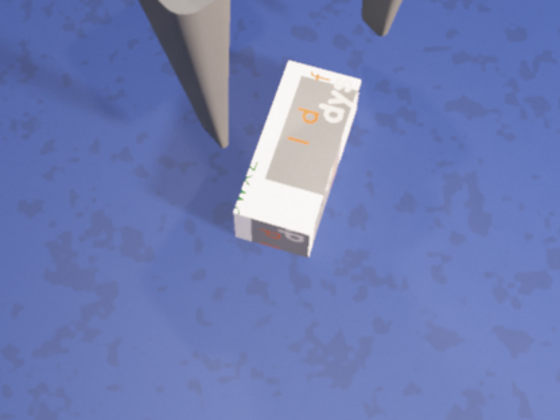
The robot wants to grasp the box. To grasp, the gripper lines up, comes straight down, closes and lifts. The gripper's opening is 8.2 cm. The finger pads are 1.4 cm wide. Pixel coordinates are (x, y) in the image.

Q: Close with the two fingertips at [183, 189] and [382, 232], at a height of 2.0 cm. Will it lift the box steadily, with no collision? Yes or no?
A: Yes
